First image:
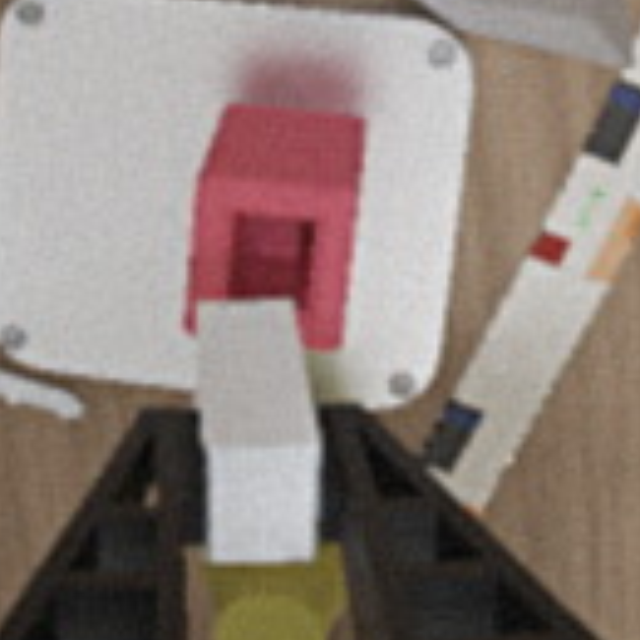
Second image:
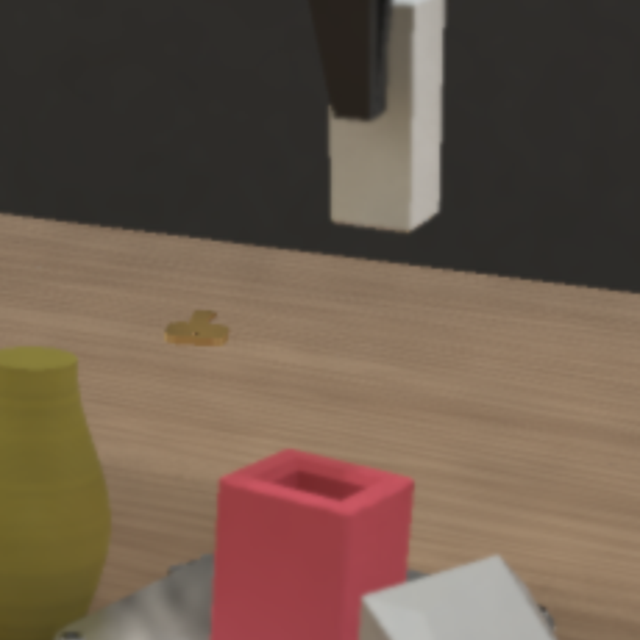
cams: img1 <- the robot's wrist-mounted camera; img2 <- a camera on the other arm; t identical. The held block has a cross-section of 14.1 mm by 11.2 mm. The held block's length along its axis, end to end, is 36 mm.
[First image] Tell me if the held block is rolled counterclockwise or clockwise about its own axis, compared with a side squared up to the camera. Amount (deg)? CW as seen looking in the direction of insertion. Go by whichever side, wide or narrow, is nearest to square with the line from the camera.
7 degrees clockwise
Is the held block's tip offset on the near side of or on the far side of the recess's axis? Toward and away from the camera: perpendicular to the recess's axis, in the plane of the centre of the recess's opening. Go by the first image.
Near side
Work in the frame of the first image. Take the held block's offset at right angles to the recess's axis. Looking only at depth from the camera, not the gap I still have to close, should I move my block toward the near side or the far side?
Toward the far side.
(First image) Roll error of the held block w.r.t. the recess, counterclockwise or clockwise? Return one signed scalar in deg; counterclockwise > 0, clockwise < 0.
4
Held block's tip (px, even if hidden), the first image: (242, 351)
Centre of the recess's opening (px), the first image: (269, 266)
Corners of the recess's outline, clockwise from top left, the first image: (232, 215), (315, 224), (306, 315), (224, 306)
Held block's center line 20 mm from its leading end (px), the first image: (252, 431)
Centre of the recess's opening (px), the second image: (317, 478)
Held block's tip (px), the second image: (384, 218)
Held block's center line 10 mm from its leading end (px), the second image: (385, 159)
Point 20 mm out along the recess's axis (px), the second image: (325, 368)
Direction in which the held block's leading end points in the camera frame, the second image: [0.04, 0.90, 0.43]
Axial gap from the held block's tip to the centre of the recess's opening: 47.2 mm
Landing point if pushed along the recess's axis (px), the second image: (363, 490)
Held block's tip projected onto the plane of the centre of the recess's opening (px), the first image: (277, 208)
